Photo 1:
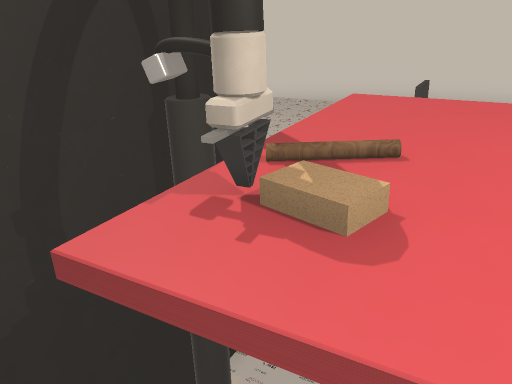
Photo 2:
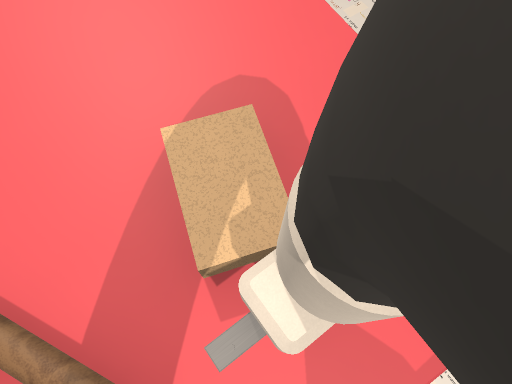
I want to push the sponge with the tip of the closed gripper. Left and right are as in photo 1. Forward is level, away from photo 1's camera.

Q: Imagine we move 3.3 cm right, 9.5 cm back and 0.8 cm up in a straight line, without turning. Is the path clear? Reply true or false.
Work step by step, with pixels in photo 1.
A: Path of the gripper's tip: [244, 185] to [282, 218]
Height above the table: 1.1 cm to 1.9 cm
After 2.1 cm, a finger hits the sponge at [259, 177].
Answer: false
